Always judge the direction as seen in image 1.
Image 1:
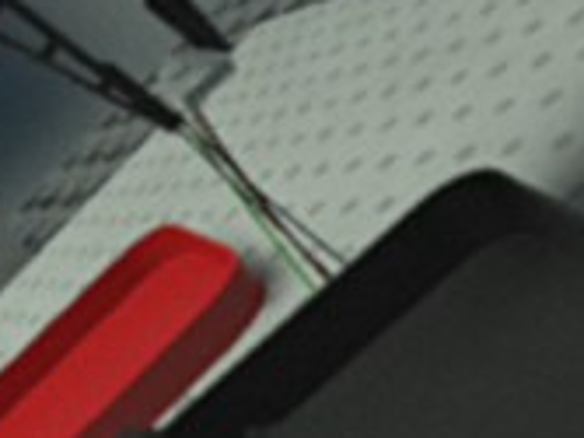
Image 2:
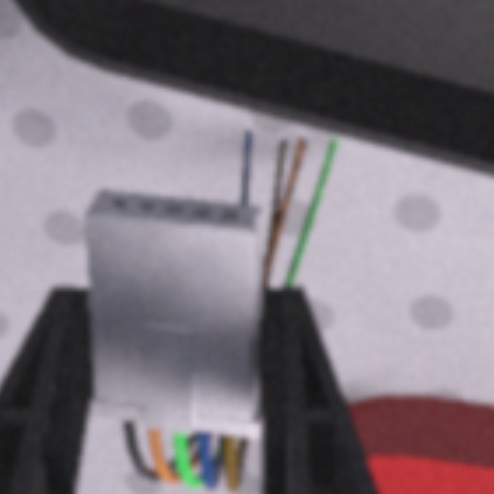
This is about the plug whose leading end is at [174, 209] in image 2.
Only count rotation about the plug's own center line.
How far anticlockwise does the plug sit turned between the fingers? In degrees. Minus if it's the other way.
-11.0
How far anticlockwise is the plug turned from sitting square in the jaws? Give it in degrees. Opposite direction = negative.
-11.0
